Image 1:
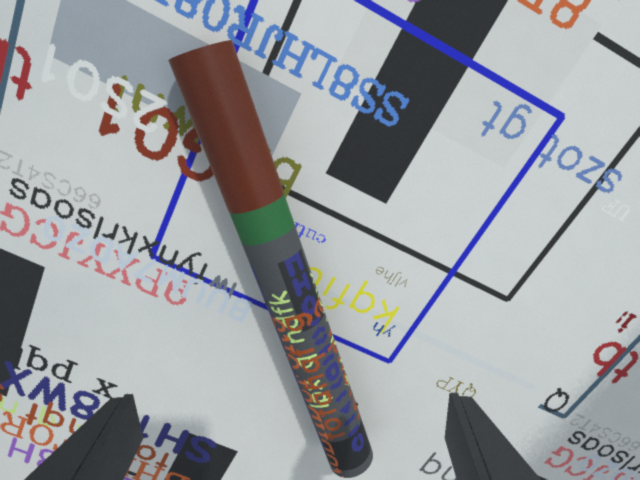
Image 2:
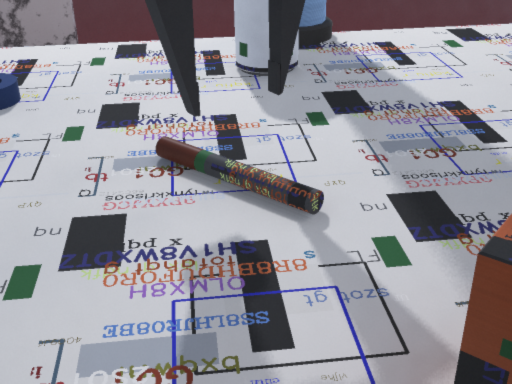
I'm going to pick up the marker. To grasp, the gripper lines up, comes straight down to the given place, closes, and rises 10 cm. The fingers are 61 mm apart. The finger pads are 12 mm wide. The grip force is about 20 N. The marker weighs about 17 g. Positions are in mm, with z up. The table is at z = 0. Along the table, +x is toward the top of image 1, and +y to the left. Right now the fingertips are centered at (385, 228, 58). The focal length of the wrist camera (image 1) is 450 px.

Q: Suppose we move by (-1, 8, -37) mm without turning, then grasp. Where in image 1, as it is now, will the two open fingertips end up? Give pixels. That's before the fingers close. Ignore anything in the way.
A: (164, 318) and (385, 316)

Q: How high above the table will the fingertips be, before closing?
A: 20 mm

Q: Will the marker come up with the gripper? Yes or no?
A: No
